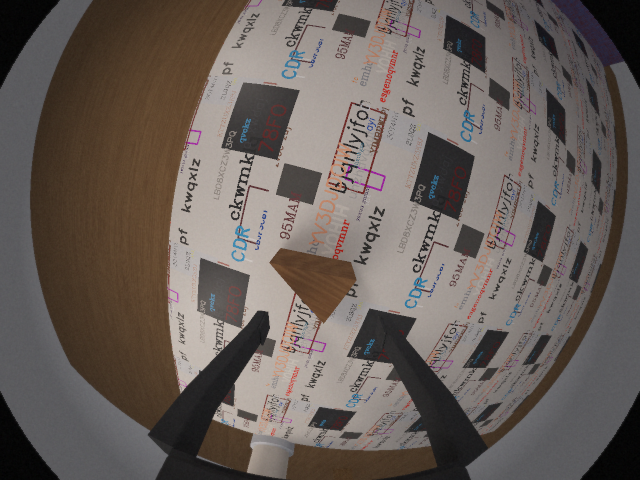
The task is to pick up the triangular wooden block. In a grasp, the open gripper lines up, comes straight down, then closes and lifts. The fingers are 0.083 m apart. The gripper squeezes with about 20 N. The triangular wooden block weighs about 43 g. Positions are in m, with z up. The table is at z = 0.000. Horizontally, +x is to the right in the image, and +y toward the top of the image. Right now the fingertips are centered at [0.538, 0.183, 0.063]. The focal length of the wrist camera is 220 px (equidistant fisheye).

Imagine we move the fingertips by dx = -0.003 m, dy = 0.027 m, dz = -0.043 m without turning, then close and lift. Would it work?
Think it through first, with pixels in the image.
Open fingertips: [274, 268] and [366, 271]
Their height above the table: 0.020 m
Way in: clear.
The fingers overlap it by 0.025 m from their tips.
Width at the pads: 0.062 m
Once gripped, the pads press on it about 15° from head-on.
Weight: about 43 g
Center of mass: [317, 279], 0.010 m horizontally from the middle of where it's gripped
The pads can hold that.
Answer: Yes.

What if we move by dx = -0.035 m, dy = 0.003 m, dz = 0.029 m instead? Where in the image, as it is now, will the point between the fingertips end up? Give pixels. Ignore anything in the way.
[269, 341]

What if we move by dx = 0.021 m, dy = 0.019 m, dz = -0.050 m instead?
[347, 275]

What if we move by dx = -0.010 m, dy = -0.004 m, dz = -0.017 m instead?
[311, 316]

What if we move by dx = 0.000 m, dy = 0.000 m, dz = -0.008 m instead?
[323, 318]
